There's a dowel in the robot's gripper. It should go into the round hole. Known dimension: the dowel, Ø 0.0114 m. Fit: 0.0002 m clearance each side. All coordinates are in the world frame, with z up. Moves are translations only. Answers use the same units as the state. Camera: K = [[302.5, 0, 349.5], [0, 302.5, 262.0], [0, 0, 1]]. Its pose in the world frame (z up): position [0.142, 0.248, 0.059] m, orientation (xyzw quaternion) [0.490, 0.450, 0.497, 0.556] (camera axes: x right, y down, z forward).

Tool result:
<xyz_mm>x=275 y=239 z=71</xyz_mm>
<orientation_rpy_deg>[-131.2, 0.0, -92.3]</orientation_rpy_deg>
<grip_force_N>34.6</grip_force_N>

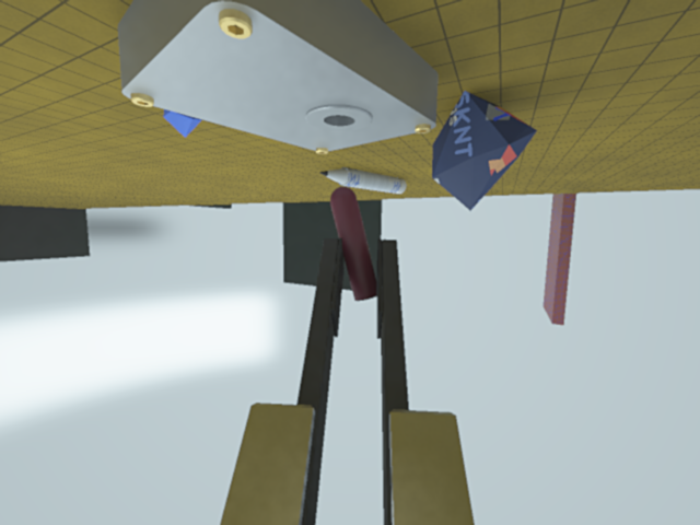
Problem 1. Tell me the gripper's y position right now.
239 mm
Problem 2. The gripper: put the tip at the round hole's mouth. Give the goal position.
x=263 y=240 z=48
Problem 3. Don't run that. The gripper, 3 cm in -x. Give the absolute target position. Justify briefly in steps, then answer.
Now at x=275 y=239 z=71
Move by x=-30 y=0 z=0
x: 275 - 30 = 245
y: 239 + 0 = 239
z: 71 + 0 = 71
Answer: x=245 y=239 z=71
